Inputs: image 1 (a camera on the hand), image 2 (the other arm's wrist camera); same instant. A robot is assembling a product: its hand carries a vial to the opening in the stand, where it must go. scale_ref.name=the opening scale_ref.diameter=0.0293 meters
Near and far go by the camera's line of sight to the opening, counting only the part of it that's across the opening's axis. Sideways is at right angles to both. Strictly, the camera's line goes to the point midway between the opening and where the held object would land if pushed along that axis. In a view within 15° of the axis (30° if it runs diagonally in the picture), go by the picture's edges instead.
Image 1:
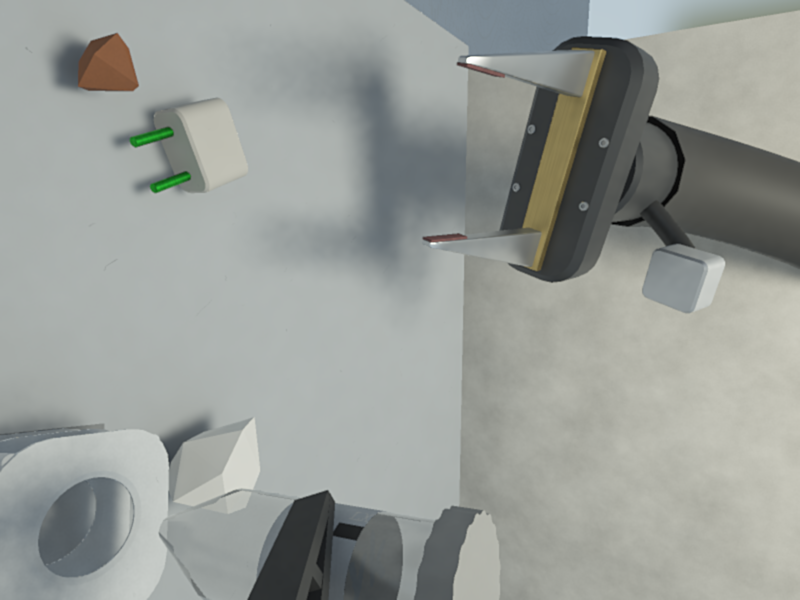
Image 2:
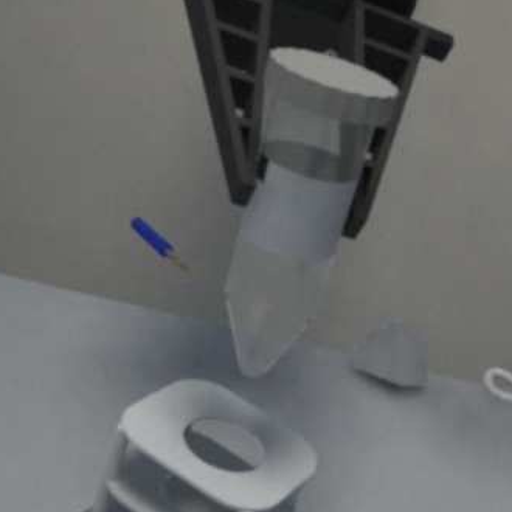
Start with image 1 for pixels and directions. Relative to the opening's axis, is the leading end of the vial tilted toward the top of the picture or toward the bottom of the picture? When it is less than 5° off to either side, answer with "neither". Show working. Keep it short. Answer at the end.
Leading end at [169, 528]
50 mm back along its center line: [305, 560]
If it were straight, that would be at [298, 549]
The difference has a component of 9.4 px toward the bottom of the picture
At about 4.62 px/mm, that's 9.4 / 4.62 = 2.0 mm
Its tail end leans asin(2.0 / 50) = 2° that way, so its leading end points toward the top of the picture
Final answer: neither
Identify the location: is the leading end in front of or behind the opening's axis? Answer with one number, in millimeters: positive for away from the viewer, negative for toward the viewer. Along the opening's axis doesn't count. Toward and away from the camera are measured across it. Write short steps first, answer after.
Image 1: leading end at [169, 528], opening at [91, 525]
Image 2: leading end at [251, 371], opening at [226, 442]
Let g be the gap along the axis, d the offset away from image 1's camera, and s the offset downward in image 1
s ≈ -3.0 mm
In image 1 it looks 19.8 mm out along the axis: 0.51 g + 0.86 d + 0.01 s = 19.8
In image 2 it looks 23.6 mm out along the axis: 0.82 g - 0.4 d + 0.4 s = 23.6
Solving: g = 32.2 mm, d = 4.0 mm
Final answer: 4.0
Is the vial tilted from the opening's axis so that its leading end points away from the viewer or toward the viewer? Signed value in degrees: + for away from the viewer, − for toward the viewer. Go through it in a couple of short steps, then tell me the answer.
If it were straight, the vial would be seen about 38° from end-on
It's seen about 42° from end-on
Its tail end leans 42 - 38 = 4° away from the viewer, so its leading end points toward the viewer
Final answer: -4
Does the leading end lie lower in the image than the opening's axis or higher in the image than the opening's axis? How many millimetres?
3.0 mm higher
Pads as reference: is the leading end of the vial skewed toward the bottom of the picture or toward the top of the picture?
Up
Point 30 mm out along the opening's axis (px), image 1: [149, 536]
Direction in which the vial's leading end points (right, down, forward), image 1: [-0.90, 0.05, 0.44]
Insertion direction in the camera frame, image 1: [-0.87, 0.12, 0.48]
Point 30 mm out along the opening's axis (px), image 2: [254, 370]
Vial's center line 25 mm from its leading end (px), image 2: [270, 303]
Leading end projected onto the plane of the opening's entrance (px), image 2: [221, 449]
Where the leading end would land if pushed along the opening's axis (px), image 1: [107, 517]
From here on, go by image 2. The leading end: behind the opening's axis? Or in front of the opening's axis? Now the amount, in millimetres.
4.9 mm in front
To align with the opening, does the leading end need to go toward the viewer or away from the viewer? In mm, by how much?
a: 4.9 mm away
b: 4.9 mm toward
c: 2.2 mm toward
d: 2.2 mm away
a
